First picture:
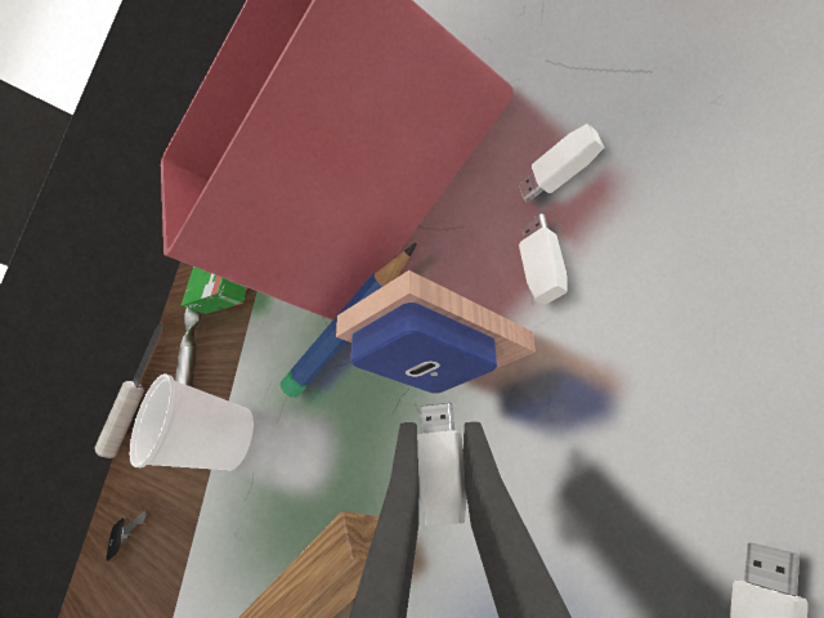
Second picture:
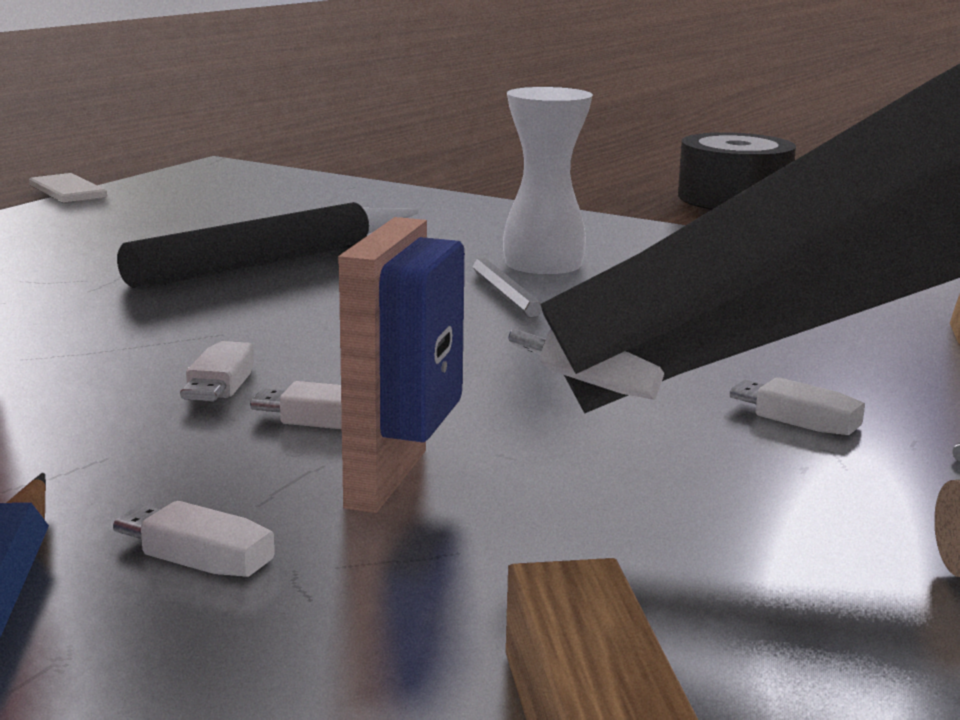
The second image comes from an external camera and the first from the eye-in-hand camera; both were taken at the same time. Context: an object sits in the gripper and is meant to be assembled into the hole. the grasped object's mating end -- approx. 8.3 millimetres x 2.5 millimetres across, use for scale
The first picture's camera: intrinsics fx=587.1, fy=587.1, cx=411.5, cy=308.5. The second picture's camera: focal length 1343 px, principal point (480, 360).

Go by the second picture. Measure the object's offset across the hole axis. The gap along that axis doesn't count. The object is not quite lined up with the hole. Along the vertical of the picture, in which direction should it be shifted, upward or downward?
Downward
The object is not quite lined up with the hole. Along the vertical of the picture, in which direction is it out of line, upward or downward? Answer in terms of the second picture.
Upward
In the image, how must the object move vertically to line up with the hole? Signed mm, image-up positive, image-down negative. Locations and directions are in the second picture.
-2.7 mm
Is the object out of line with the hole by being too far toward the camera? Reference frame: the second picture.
No
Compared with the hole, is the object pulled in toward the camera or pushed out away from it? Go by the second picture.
Pushed out
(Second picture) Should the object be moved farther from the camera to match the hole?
No
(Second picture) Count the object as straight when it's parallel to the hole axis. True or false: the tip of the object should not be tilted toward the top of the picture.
True
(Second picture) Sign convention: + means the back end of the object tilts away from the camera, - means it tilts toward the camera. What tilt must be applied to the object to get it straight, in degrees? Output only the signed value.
+3
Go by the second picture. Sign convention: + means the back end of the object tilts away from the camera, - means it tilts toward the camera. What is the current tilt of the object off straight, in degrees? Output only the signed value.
-3
